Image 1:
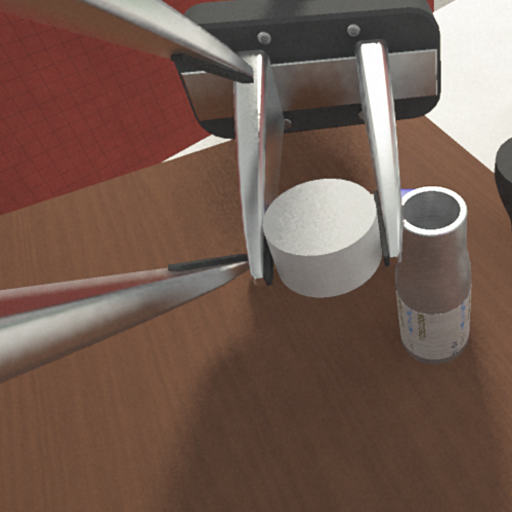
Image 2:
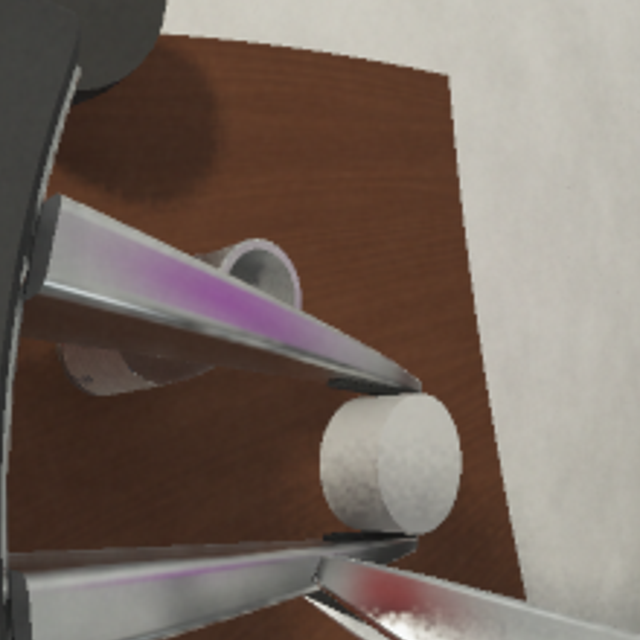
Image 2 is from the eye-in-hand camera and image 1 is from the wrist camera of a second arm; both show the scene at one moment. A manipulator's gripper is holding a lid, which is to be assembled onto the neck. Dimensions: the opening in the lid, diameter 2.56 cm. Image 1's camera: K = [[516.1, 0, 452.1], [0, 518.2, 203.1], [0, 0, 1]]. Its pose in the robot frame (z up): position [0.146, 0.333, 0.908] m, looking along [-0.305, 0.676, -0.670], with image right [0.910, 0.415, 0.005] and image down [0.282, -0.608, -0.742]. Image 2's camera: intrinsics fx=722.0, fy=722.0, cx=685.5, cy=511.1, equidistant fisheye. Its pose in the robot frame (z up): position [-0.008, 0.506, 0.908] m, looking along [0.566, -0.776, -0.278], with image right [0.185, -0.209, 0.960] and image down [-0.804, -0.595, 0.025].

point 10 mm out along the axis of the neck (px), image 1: (430, 187)
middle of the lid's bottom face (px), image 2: (364, 463)

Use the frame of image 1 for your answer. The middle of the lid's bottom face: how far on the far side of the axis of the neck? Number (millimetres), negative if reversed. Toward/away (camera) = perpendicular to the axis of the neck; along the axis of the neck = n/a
-26.7
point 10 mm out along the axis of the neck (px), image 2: (292, 289)
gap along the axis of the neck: 11.0 mm
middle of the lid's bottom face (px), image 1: (330, 256)
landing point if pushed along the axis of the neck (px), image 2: (330, 464)
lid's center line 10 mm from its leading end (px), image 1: (324, 232)
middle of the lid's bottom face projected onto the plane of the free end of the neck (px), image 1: (336, 281)
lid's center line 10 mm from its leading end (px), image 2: (398, 463)
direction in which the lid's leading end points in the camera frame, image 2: [-0.96, -0.03, 0.28]
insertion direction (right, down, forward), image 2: [-0.96, -0.03, 0.28]
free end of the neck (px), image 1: (431, 209)
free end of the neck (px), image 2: (261, 296)

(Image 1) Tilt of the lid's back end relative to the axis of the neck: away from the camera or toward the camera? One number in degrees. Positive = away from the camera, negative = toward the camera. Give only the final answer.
0

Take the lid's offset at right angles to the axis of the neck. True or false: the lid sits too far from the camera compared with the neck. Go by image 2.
True

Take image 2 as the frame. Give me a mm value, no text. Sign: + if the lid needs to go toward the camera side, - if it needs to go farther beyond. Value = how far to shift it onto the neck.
17.6
